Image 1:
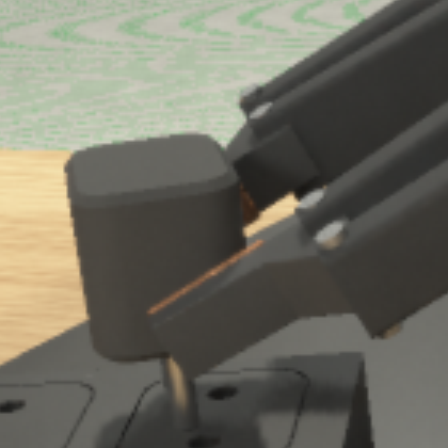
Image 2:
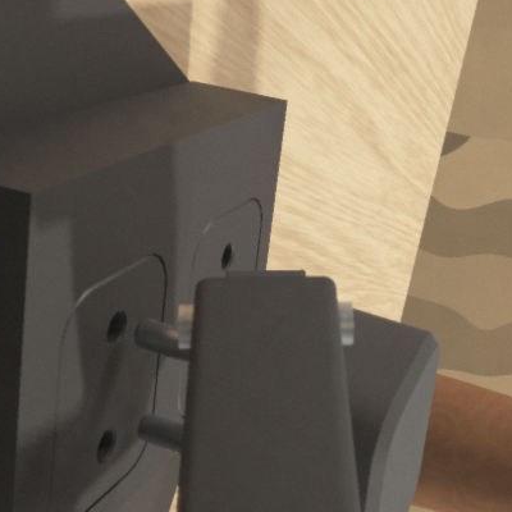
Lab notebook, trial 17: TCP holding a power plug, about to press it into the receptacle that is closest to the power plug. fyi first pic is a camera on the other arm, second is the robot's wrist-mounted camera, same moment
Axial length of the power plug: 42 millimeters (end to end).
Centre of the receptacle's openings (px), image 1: (213, 416)
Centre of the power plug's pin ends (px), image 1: (182, 406)
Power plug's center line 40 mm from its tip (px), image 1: (148, 176)
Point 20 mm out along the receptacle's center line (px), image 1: (195, 307)
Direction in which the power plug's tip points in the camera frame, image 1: [0.10, 0.91, 0.40]
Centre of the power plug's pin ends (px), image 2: (141, 379)
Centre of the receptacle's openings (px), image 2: (111, 388)
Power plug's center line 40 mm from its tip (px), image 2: (388, 465)
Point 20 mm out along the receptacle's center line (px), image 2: (235, 424)
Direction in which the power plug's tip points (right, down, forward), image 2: [-0.93, -0.26, 0.25]
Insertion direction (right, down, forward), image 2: [-0.94, -0.22, 0.25]
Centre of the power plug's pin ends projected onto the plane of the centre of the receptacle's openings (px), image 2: (129, 376)
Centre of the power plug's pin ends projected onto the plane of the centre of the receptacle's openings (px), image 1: (183, 417)
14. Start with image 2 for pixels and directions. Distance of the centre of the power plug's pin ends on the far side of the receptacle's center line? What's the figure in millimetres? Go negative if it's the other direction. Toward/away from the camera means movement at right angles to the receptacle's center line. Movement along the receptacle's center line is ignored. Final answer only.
+5
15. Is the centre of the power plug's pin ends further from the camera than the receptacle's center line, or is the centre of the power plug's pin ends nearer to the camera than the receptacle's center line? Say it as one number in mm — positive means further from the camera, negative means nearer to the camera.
+5
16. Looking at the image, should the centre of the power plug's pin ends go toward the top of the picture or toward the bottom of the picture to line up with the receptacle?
Down
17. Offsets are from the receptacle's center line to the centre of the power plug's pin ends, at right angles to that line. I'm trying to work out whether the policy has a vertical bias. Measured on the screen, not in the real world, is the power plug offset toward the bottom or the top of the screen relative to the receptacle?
Top
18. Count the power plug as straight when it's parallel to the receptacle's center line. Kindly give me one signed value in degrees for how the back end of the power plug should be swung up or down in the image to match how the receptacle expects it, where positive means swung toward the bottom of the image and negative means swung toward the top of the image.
-2.7°
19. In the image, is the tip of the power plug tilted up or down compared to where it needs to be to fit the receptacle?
up
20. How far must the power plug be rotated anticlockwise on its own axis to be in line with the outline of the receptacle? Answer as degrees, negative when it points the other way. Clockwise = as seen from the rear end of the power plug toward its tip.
-16.4
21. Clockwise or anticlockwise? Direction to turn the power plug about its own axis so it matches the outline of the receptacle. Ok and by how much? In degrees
Clockwise, 16.4 deg
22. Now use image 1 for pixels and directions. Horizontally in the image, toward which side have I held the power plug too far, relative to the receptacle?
The left.
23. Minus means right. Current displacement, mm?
5 mm
